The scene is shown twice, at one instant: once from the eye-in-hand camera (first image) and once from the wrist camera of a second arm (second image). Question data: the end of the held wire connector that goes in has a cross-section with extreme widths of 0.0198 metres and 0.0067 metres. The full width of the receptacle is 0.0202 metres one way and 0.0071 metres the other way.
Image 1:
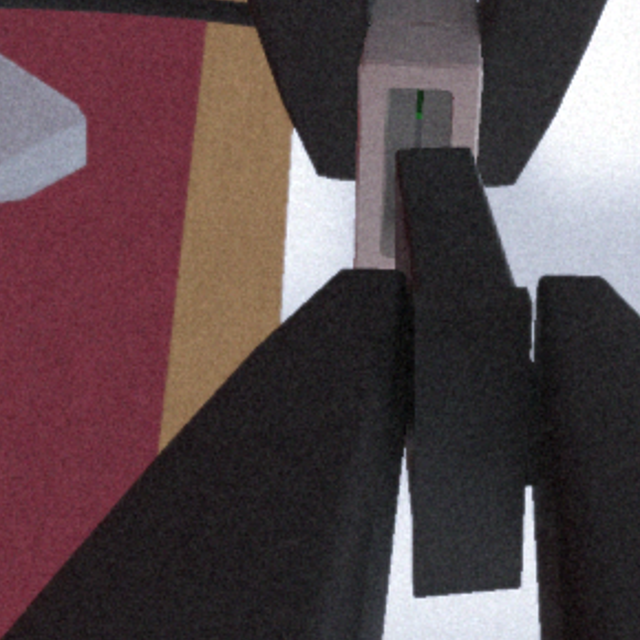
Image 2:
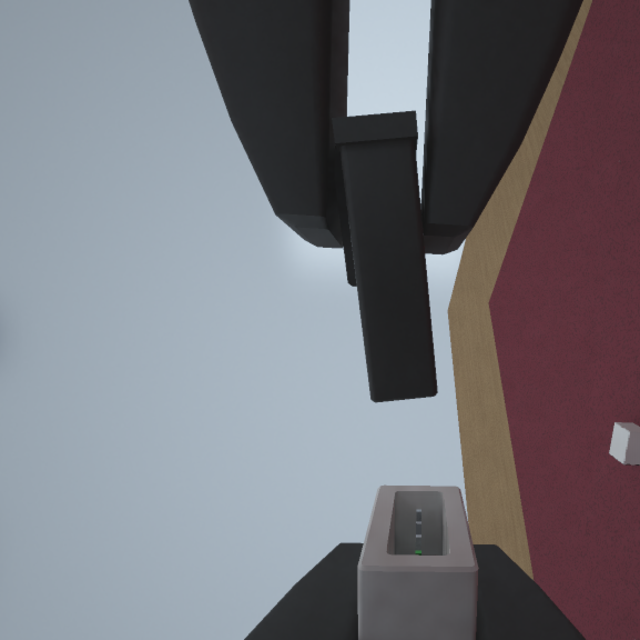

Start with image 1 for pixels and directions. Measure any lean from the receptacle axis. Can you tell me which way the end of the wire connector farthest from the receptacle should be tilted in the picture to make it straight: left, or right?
Left

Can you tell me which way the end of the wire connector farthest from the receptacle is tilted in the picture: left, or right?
Right

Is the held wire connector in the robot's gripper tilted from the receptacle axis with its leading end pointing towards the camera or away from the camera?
away

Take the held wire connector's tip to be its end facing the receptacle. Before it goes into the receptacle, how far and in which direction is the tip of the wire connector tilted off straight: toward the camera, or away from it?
3° away from the camera

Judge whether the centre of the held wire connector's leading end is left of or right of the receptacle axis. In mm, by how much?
right, 1.9 mm

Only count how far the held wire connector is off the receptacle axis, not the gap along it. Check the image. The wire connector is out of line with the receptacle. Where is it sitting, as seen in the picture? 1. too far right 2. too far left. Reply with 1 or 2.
1
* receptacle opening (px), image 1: (415, 176)
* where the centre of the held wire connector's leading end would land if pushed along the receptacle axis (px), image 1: (435, 153)
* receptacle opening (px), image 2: (418, 518)
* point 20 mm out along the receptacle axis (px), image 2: (421, 363)

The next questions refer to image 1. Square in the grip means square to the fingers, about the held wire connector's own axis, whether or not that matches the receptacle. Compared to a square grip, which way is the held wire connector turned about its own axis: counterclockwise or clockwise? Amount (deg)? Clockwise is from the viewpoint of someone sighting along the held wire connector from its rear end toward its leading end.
0°
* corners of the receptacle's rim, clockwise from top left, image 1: (385, 87), (454, 90), (444, 260), (379, 257)
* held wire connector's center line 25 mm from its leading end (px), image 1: (470, 454)
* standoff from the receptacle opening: 18.1 mm

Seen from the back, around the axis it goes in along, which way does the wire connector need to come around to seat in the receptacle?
Clockwise

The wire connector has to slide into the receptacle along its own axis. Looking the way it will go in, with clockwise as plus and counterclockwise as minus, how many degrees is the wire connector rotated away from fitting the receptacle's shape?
-2°
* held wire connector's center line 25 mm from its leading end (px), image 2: (379, 151)

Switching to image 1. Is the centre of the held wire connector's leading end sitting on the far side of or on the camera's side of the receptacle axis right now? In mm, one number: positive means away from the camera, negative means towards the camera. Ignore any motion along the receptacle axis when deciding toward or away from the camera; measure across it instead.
-2.8

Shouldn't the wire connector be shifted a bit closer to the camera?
No
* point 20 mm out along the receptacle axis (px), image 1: (408, 290)
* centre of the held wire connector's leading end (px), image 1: (432, 250)
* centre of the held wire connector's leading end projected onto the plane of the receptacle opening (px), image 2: (402, 527)
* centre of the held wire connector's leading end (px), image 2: (404, 381)

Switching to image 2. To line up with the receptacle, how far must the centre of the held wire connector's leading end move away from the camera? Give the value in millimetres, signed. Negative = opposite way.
2.8

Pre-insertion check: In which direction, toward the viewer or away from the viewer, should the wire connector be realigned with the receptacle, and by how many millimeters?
Away from the viewer, 2.8 mm
